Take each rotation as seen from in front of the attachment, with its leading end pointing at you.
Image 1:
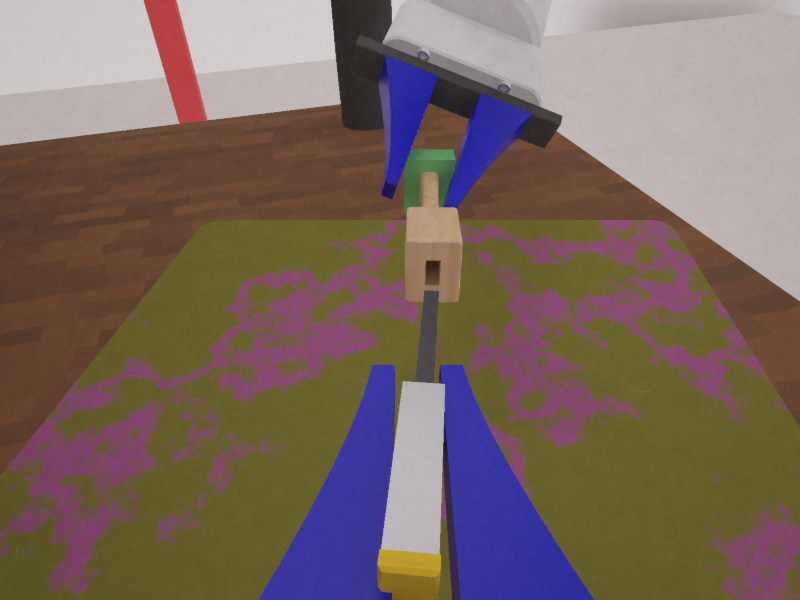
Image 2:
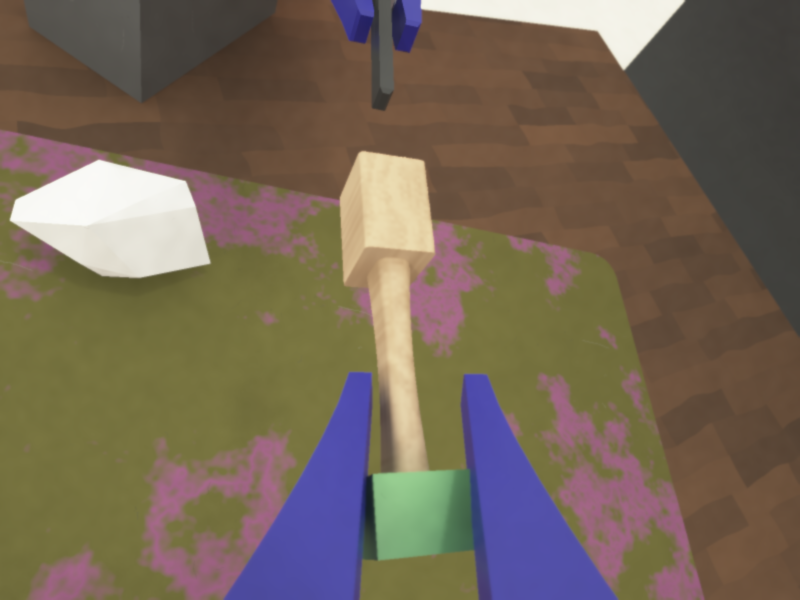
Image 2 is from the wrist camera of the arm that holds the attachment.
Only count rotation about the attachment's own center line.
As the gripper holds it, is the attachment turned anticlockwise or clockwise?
Anticlockwise
